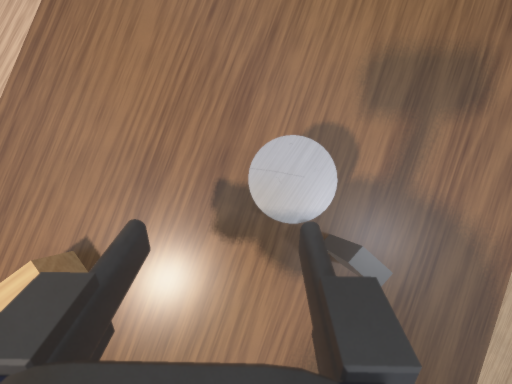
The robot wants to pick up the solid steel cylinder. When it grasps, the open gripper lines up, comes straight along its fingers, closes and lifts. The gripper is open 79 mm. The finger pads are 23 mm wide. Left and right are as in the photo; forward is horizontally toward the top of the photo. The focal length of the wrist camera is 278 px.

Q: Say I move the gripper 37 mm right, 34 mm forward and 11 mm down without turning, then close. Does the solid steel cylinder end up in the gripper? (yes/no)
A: yes
